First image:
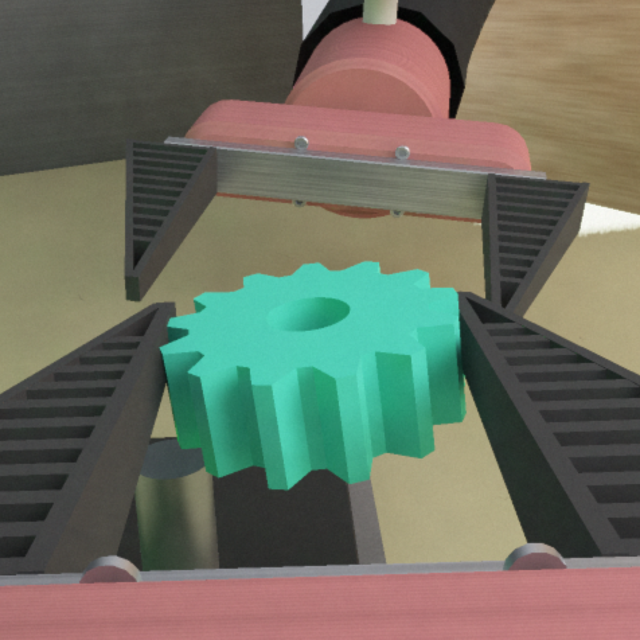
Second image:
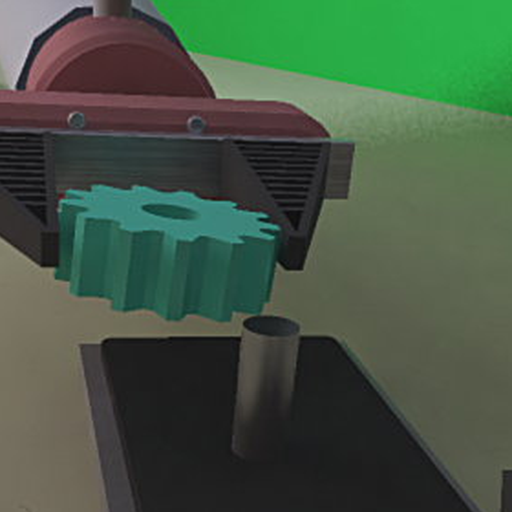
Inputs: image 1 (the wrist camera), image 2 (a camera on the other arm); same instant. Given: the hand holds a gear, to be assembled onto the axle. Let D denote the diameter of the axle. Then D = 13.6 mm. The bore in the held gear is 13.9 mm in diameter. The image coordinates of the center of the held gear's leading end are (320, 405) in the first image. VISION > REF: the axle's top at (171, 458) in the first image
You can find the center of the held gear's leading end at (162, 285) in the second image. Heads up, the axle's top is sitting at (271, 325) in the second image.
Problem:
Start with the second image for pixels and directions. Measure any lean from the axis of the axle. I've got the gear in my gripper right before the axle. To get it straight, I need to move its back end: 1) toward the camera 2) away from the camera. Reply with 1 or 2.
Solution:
1

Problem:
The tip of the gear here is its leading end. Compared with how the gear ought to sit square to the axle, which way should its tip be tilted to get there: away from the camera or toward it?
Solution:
Away from the camera

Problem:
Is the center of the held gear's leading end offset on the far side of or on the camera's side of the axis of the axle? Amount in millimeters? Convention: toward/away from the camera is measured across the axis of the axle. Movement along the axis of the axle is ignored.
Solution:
4.5 mm to the camera's side

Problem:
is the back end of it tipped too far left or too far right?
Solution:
right

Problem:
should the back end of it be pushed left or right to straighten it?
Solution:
left
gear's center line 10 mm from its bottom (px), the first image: (313, 351)
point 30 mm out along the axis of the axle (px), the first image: (156, 294)
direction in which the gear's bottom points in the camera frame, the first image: [0.13, 0.94, 0.30]
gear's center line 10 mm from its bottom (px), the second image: (168, 242)
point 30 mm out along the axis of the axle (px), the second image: (284, 198)
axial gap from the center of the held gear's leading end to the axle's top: 9.5 mm
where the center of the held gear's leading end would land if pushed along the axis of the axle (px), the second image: (160, 324)
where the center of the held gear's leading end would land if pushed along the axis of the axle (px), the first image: (322, 455)

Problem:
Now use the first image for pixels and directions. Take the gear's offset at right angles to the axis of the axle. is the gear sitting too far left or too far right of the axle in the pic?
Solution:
too far right

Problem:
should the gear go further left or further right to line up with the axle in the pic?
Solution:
further left

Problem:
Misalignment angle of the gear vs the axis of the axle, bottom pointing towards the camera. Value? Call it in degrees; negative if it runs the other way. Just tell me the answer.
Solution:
-1

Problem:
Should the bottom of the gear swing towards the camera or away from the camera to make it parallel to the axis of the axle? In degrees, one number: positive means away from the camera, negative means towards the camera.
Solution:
-1
